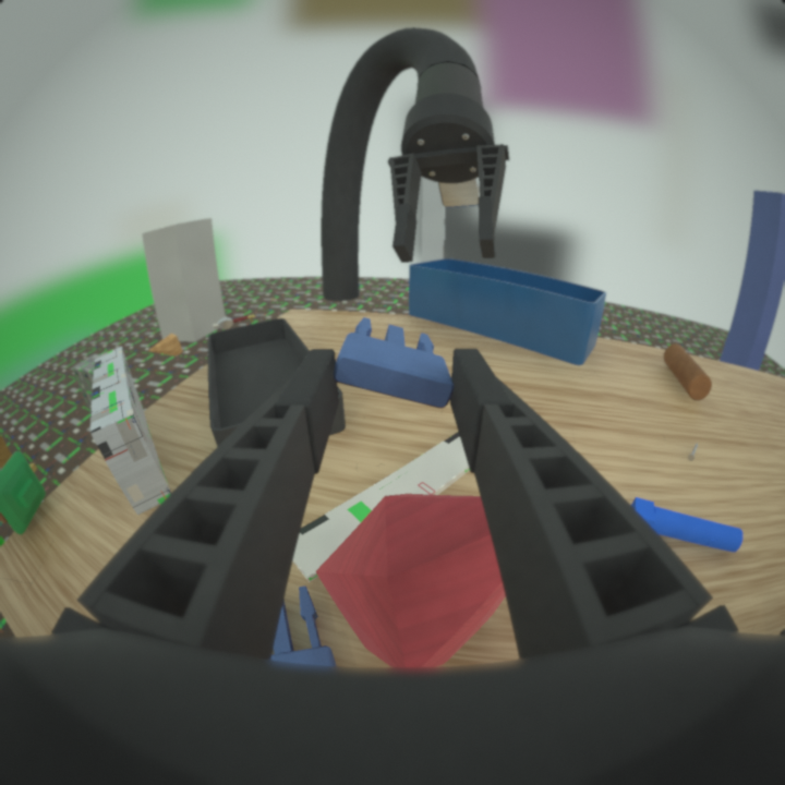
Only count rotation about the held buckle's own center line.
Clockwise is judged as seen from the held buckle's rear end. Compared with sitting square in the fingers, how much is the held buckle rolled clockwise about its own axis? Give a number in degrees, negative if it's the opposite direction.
+16
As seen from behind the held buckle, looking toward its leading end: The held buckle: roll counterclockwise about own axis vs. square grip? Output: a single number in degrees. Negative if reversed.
-16
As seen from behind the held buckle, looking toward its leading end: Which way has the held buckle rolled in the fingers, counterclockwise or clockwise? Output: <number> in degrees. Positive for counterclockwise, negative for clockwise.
-16
